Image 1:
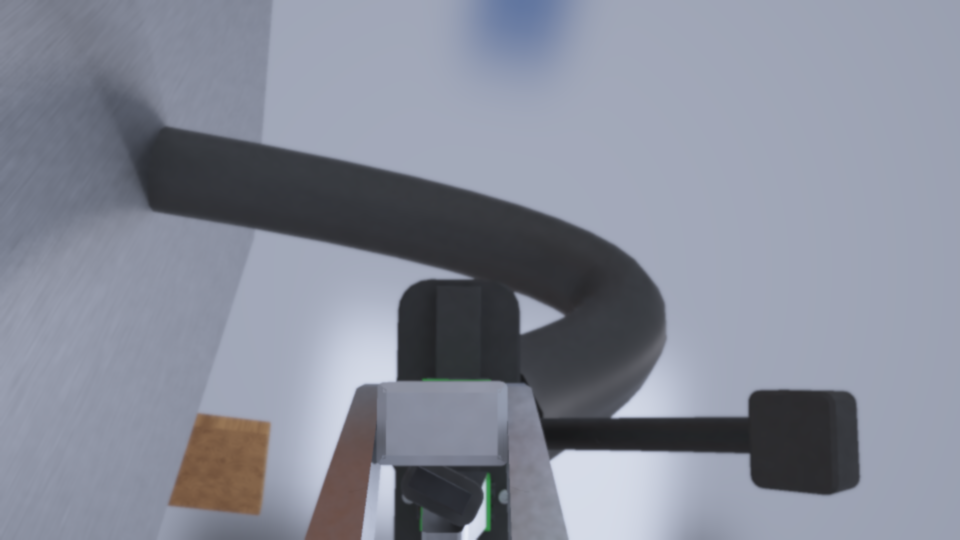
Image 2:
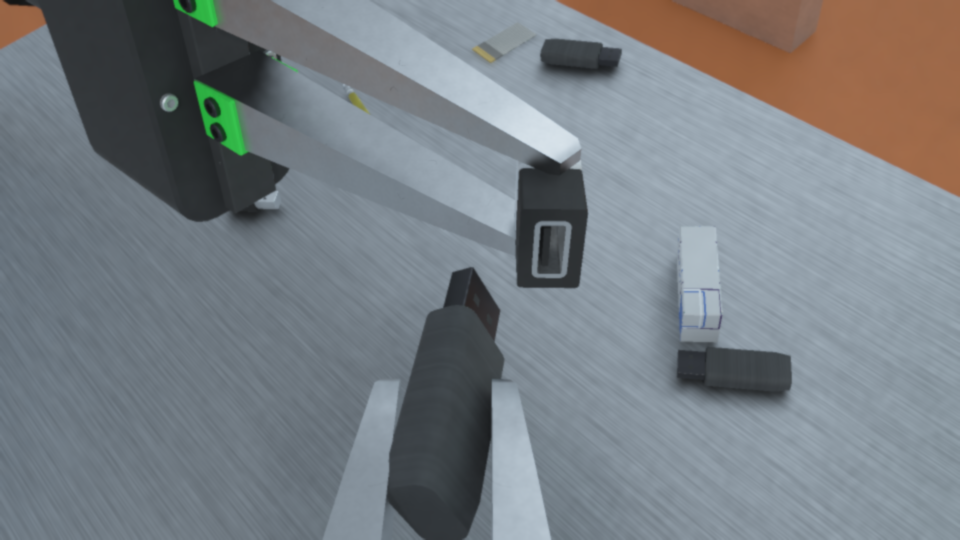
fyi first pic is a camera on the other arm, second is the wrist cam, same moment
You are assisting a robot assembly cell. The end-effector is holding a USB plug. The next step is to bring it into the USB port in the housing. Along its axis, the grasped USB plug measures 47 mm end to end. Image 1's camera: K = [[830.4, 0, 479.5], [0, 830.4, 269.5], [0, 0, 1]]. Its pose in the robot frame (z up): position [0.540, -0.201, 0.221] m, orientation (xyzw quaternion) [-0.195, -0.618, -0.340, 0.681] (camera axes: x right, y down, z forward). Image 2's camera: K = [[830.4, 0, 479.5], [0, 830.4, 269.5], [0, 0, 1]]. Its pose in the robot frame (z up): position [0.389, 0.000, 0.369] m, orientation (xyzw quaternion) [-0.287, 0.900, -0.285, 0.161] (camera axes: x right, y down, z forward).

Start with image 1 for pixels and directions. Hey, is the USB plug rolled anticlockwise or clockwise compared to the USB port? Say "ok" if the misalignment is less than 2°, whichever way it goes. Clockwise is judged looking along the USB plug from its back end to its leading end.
anticlockwise
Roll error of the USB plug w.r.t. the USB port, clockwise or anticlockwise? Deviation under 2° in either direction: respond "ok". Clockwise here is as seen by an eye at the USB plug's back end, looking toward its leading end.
anticlockwise
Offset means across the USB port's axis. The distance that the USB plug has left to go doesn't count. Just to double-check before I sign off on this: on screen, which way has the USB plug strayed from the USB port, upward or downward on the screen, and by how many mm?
Downward, 14.3 mm
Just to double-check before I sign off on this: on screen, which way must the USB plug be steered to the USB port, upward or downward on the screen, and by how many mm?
Upward, 14.3 mm
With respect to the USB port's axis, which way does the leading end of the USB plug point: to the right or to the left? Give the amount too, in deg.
right, 1°
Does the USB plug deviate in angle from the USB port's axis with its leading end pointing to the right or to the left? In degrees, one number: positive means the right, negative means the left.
1
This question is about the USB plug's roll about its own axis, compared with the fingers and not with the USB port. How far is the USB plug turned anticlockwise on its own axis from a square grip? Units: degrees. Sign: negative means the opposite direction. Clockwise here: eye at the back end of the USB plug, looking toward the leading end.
27
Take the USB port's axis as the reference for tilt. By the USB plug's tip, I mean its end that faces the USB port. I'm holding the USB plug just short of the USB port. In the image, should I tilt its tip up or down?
Down
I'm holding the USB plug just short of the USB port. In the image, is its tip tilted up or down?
Up
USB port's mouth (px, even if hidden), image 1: (447, 416)
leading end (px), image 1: (439, 490)
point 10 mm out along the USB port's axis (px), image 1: (449, 414)
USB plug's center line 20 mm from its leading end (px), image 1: (443, 491)
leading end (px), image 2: (476, 291)
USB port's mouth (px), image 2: (551, 250)
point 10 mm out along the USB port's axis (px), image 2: (554, 285)
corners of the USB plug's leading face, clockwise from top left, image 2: (451, 271), (473, 265), (501, 310), (480, 315)
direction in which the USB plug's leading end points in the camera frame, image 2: [0.15, -0.67, 0.73]
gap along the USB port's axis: 9.8 mm
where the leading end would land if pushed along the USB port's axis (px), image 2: (477, 256)
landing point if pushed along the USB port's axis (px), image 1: (437, 497)
